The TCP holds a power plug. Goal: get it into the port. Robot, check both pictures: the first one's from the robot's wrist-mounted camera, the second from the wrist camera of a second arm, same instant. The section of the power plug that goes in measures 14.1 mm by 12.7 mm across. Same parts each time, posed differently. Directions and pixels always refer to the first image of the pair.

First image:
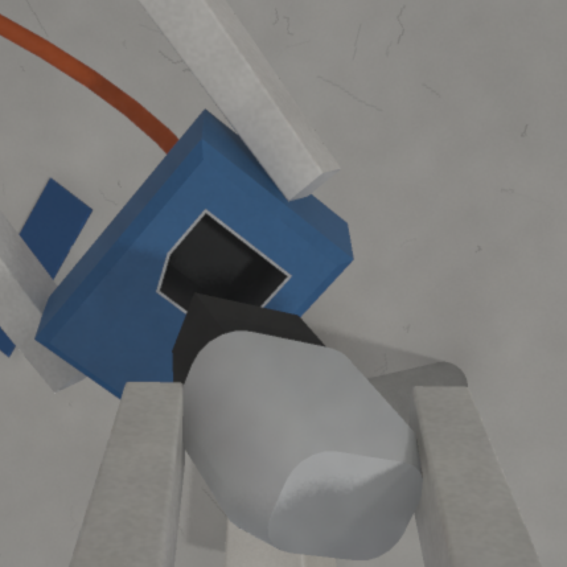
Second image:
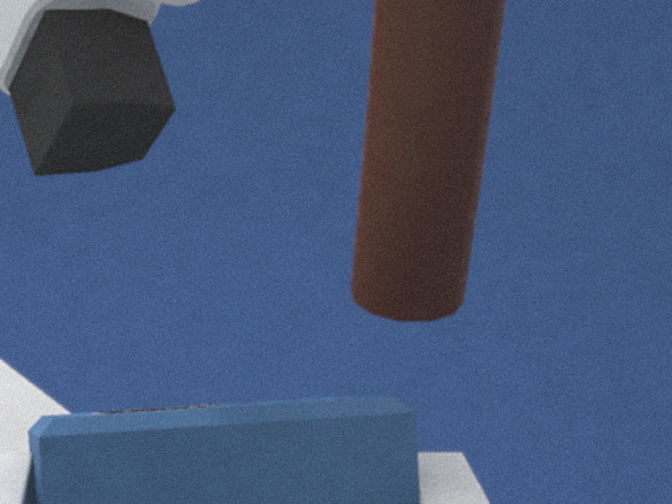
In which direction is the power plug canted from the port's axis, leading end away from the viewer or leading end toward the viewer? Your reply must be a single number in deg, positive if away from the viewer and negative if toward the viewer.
-3
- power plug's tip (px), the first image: (227, 350)
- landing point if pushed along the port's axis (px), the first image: (231, 257)

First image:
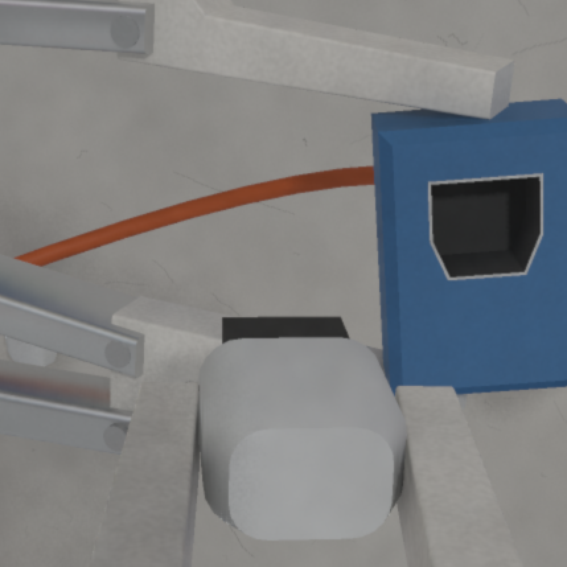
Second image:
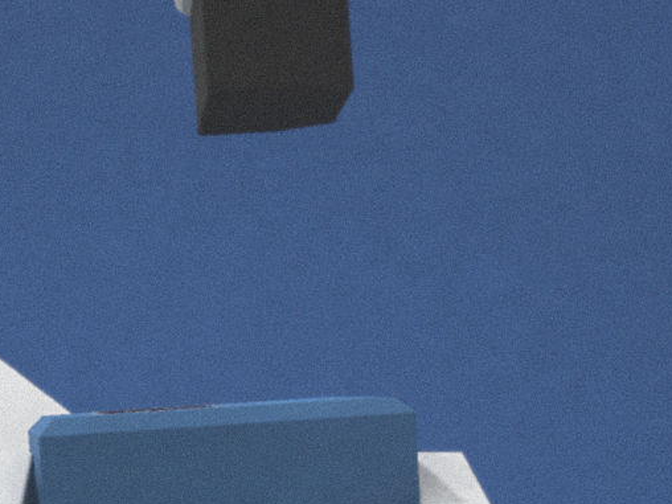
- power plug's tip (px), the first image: (280, 366)
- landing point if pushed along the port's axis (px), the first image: (279, 301)

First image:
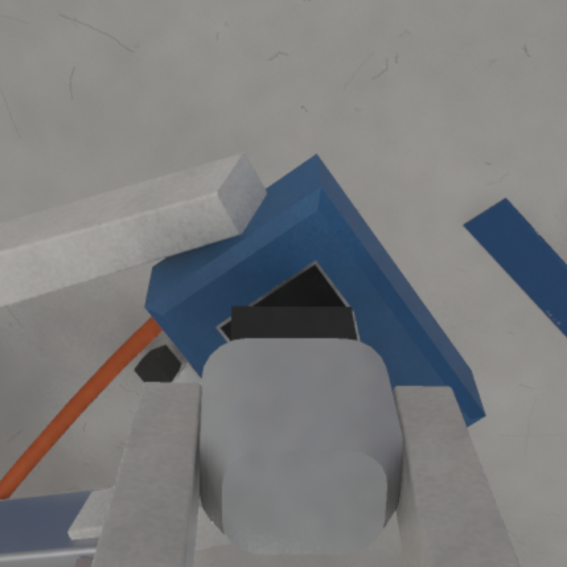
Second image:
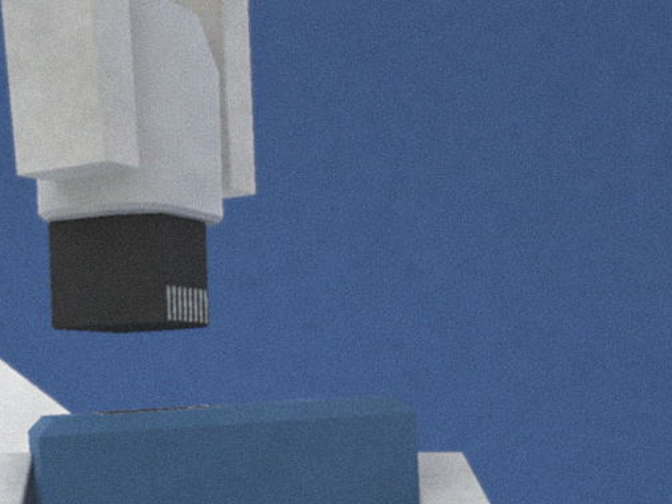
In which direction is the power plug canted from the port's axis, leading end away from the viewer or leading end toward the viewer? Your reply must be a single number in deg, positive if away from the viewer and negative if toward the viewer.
-1
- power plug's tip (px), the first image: (289, 354)
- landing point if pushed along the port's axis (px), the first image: (288, 324)

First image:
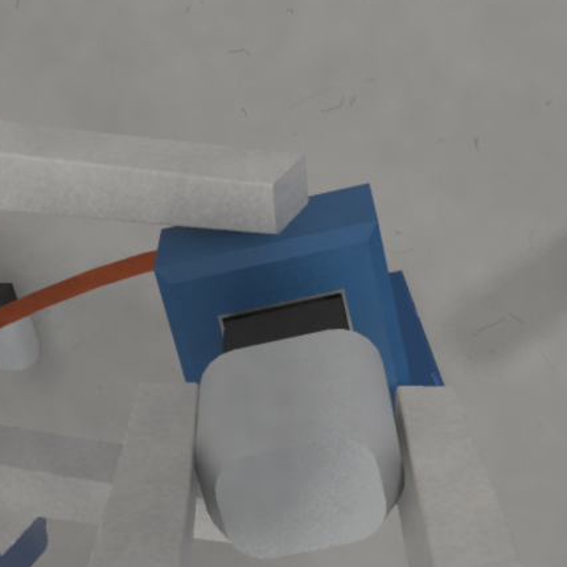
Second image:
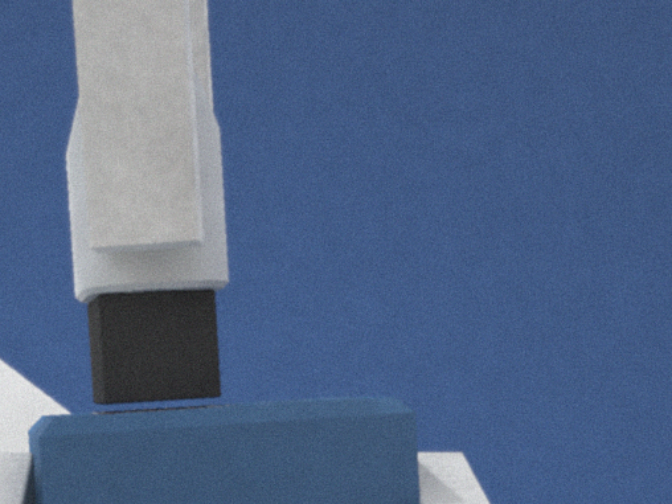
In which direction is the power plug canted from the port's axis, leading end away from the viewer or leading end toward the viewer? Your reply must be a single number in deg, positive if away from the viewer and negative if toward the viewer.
0
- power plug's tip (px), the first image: (293, 356)
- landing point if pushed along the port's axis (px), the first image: (293, 353)

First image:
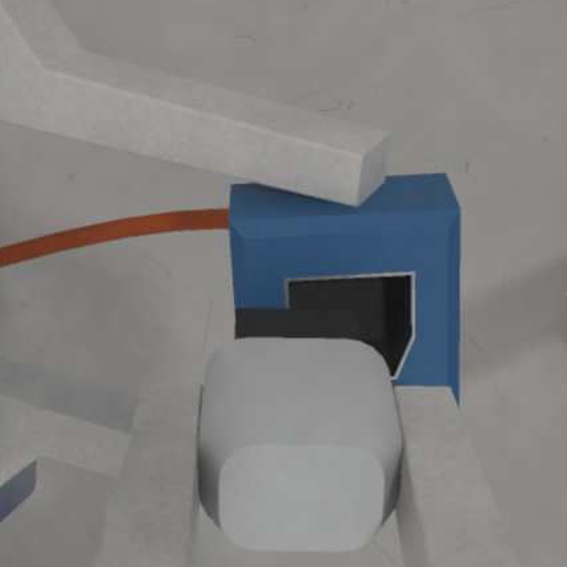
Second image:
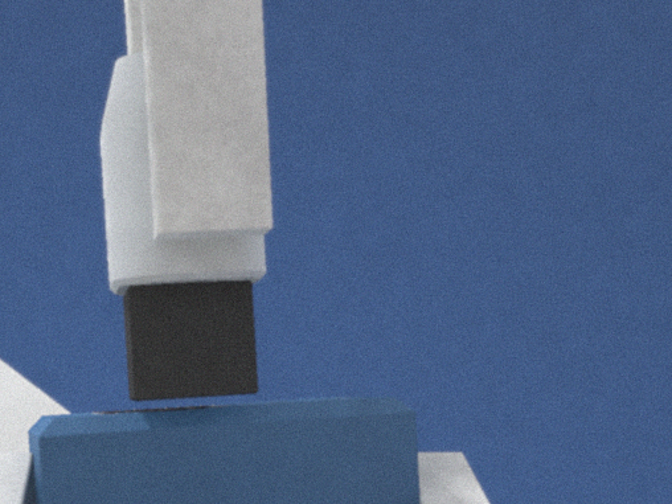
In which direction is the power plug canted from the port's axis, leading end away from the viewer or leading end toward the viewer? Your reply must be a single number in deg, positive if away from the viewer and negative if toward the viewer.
0
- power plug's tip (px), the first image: (294, 356)
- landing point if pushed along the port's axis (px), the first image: (293, 353)

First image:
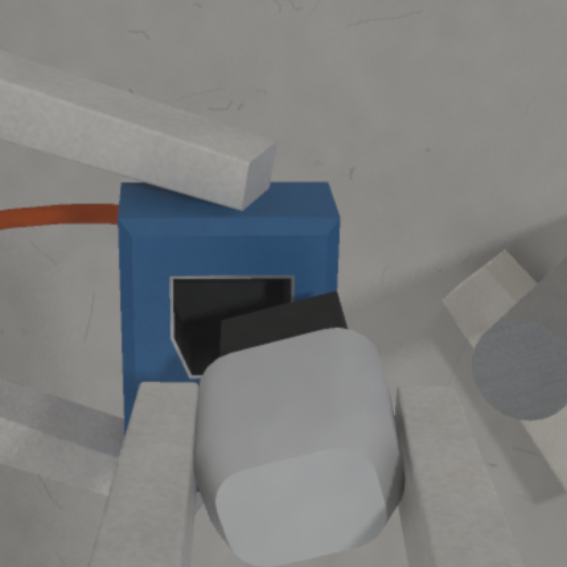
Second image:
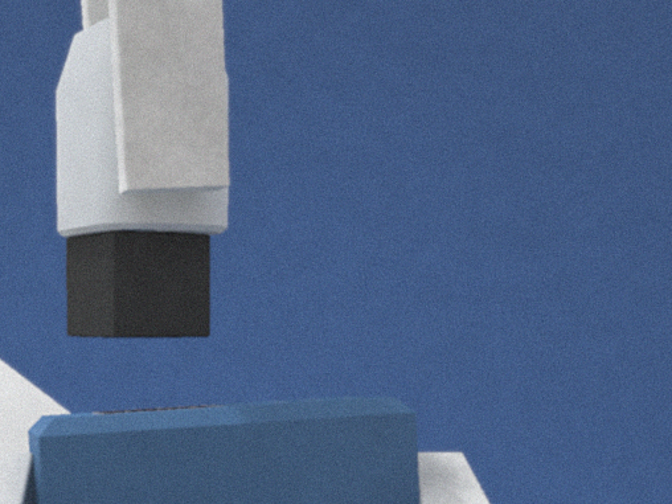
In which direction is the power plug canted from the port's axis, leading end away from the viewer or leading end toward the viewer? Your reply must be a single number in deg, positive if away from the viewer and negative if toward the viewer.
-3
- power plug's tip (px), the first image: (293, 350)
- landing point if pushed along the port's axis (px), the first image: (287, 323)
